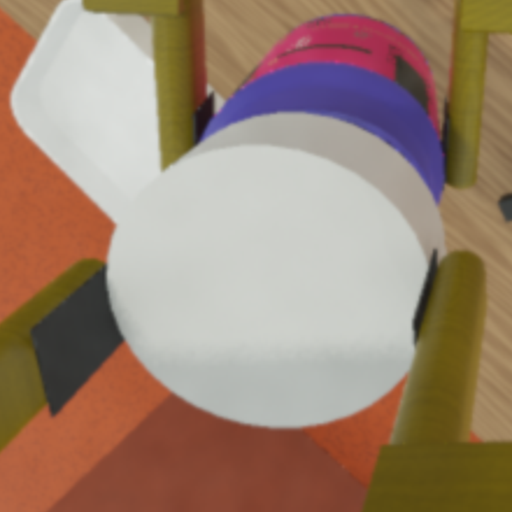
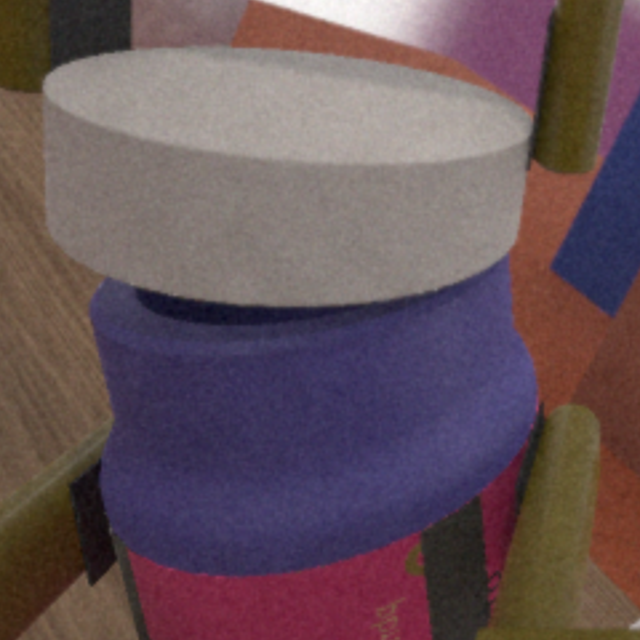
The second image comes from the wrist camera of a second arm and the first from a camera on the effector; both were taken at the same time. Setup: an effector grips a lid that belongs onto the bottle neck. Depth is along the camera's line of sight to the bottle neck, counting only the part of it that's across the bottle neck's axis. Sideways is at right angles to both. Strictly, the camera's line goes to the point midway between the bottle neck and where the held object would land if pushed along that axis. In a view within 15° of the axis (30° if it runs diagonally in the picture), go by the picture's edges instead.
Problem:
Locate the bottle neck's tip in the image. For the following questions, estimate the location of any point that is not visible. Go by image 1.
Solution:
(309, 229)
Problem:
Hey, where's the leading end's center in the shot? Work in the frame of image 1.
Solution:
(304, 245)
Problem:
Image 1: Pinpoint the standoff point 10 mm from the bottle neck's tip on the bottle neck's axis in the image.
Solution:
(301, 254)
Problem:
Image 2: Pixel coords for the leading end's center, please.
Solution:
(312, 208)
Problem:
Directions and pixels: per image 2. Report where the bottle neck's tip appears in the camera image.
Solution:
(318, 250)
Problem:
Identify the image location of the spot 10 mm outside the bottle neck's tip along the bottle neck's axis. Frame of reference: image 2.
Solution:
(308, 184)
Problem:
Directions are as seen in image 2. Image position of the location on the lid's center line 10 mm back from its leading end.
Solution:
(316, 141)
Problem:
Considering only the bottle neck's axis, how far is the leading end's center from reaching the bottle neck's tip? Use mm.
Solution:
6.4 mm
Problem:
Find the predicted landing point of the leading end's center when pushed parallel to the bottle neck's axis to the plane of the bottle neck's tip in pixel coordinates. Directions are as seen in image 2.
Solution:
(318, 250)
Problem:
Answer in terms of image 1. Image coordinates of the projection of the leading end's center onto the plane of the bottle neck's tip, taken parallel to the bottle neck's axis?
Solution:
(309, 229)
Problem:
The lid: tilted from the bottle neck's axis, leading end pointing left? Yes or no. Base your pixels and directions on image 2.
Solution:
yes
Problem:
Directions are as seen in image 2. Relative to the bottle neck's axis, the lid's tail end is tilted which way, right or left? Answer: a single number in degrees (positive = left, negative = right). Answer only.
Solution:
-10
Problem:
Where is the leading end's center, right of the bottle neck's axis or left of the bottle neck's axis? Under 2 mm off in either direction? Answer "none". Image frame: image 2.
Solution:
none
